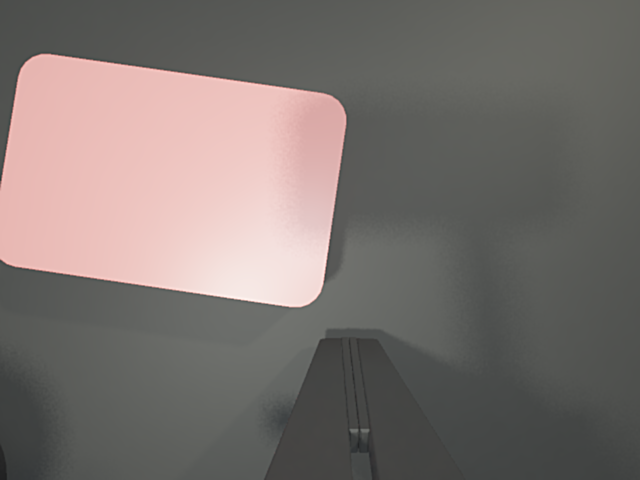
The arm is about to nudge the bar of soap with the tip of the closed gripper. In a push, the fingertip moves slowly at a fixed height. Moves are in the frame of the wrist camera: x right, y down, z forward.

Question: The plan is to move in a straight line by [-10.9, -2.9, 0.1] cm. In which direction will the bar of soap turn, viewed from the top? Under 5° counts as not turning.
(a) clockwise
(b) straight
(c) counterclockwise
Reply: b

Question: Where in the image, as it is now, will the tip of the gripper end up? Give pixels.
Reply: [20, 258]

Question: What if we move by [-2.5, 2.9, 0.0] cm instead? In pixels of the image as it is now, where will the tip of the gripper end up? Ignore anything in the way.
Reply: [273, 432]
